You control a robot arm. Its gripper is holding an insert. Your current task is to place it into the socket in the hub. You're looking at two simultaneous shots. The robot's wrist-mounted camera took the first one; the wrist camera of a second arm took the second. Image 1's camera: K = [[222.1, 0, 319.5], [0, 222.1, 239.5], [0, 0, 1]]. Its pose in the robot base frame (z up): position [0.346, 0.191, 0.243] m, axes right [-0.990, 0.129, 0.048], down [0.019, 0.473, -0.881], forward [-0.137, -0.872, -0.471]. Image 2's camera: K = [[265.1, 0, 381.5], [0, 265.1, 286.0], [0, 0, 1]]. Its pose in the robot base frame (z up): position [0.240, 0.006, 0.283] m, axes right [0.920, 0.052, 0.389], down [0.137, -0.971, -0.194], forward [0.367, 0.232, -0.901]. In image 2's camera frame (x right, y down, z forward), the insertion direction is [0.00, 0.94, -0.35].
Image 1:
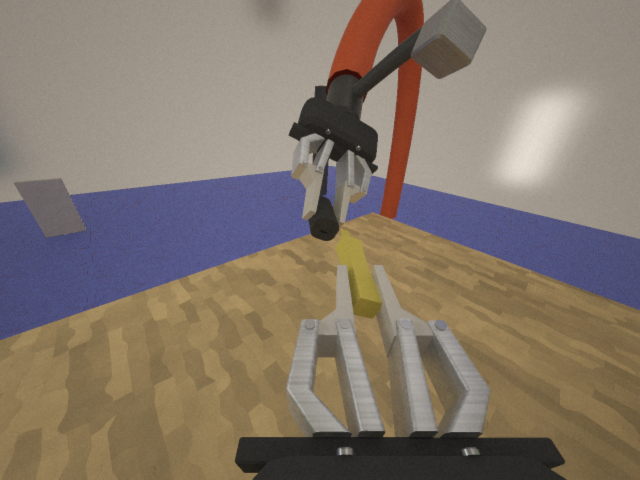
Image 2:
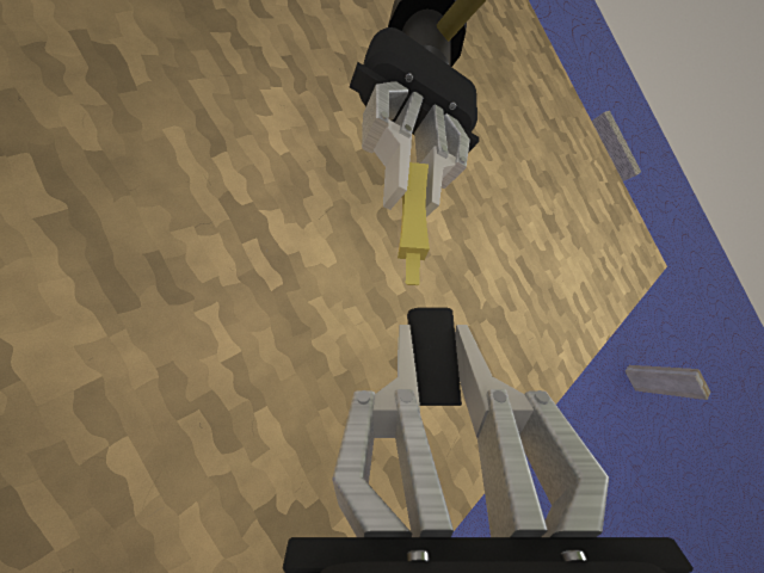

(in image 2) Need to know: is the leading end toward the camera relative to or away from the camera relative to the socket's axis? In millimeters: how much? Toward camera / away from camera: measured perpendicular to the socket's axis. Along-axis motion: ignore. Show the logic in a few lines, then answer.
Image 2: leading end at (412, 284), socket at (428, 313)
Image 1: leading end at (344, 230), socket at (323, 232)
Let g be the gap along the axis, d the offset away from image 2's camera, and s the offset to the right in image 2
s ≈ -7.4 mm
In image 2 it looks 14.7 mm out along the axis: 0.97 g - 0.25 d - 0.01 s = 14.7
In image 1 it looks 15.9 mm across the axis (right is positive): -0.74 d - 0.68 s = 15.9
Solving: g = 11.3 mm, d = -14.7 mm
Final answer: toward, 14.7 mm
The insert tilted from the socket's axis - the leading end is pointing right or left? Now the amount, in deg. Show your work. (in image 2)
Leading end at (412, 284)
50 mm back along its center line: (413, 203)
If it were straight, that would be at (408, 202)
The difference has a component of 4.7 px right
At about 1.77 px/mm, that's 4.7 / 1.77 = 2.7 mm
Its tail end leans asin(2.7 / 50) = 3° that way, so its leading end points left
Final answer: left, 3°
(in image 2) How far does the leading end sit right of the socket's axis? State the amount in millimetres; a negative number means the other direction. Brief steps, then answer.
Leading end at (412, 284), socket at (428, 313)
Gap along the axis ≈ 11.4 mm
Pushed straight in, it lands at (413, 306)
Its miss has a component of 14.7 px left
Scale that way ≈ 1.98 px/mm
Offset = 14.7 / 1.98 = 7.4 mm
Final answer: -7.4
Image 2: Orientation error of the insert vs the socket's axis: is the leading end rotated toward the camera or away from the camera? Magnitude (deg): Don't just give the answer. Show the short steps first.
Leading end at (412, 284)
50 mm back along its center line: (413, 203)
If it were straight, that would be at (408, 202)
The difference has a component of 1.3 px away from the camera
At about 1.12 px/mm, that's 1.3 / 1.12 = 1.2 mm
Its tail end leans asin(1.2 / 50) = 1° that way, so its leading end points toward the camera
Final answer: toward, 1°
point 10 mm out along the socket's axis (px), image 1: (325, 239)
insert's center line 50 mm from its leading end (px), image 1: (357, 276)
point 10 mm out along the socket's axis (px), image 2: (427, 295)
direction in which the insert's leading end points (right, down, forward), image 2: [-0.06, 0.93, -0.36]
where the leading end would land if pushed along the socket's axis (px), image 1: (341, 223)
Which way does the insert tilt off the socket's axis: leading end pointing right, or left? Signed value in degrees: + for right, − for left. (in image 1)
+3
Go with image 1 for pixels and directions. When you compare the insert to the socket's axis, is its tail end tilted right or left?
left
